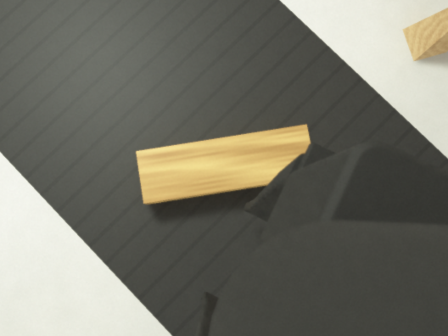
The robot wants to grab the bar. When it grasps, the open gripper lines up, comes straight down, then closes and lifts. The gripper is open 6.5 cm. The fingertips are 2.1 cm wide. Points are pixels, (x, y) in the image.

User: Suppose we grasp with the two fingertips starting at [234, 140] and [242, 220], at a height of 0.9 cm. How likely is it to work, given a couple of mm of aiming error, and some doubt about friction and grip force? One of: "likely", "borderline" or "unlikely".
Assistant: borderline
